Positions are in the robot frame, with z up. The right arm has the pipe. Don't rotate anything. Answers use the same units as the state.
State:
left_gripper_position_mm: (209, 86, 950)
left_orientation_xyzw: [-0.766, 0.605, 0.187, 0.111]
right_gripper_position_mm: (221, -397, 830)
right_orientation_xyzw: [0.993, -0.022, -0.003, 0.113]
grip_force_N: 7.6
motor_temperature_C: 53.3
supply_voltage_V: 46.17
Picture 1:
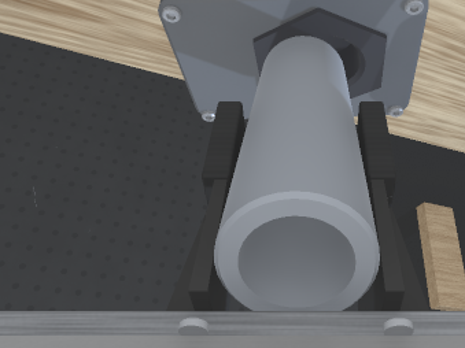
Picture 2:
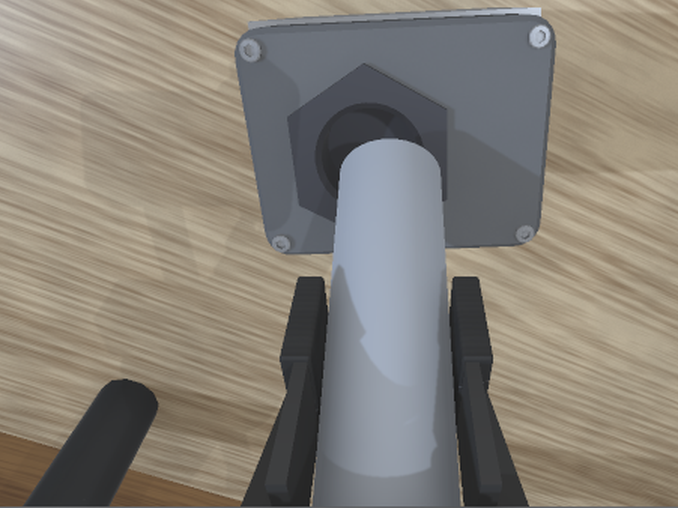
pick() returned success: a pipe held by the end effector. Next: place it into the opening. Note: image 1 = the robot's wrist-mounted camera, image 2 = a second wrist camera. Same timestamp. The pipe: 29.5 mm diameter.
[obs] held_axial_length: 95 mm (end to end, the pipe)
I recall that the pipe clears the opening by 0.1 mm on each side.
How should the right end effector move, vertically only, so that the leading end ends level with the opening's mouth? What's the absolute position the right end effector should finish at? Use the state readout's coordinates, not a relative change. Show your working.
Now at (221, -397, 830)
Move by (0, 0, -7)
x: 221 + 0 = 221
y: -397 + 0 = -397
z: 830 - 7 = 823
So: (221, -397, 823)
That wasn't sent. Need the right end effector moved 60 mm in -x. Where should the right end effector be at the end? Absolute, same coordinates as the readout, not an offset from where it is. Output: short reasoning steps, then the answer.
Now at (221, -397, 830)
Move by (-60, 0, 0)
x: 221 - 60 = 161
y: -397 + 0 = -397
z: 830 + 0 = 830
So: (161, -397, 830)
